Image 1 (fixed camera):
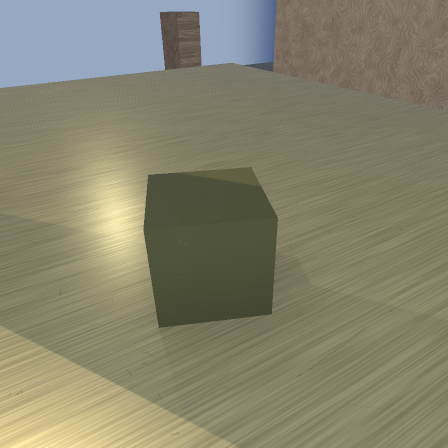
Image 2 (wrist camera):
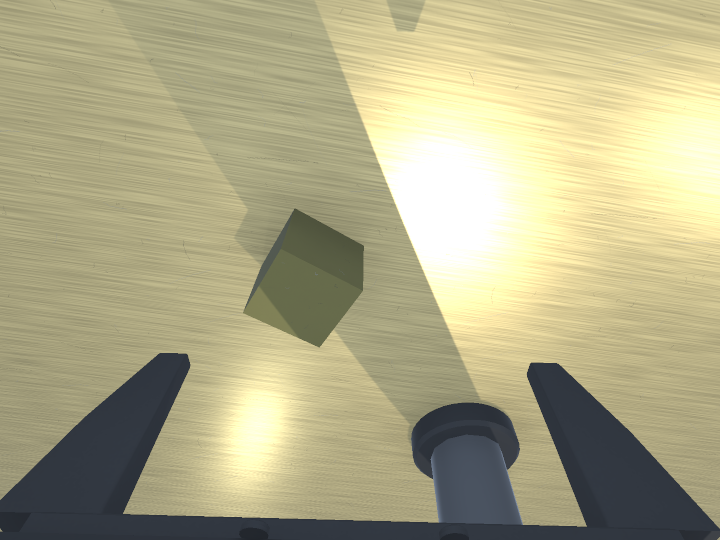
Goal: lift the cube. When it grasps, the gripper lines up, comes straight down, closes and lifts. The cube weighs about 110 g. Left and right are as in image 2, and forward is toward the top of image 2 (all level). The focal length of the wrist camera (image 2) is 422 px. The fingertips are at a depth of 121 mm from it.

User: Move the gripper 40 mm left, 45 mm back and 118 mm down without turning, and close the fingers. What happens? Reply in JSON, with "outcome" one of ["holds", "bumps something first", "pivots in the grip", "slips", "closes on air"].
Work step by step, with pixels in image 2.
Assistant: Open fingertips: (210, 268) and (377, 272)
Their height above the table: 30 mm
Way in: clear.
The fingers overlap it by 19 mm from their tips.
Width at the pads: 57 mm
Once gripped, the pads press on it about 15° from head-on.
Weight: about 110 g
Center of mass: (307, 277), 11 mm horizontally from the middle of where it's gripped
The pads can hold that.
Answer: {"outcome": "holds"}
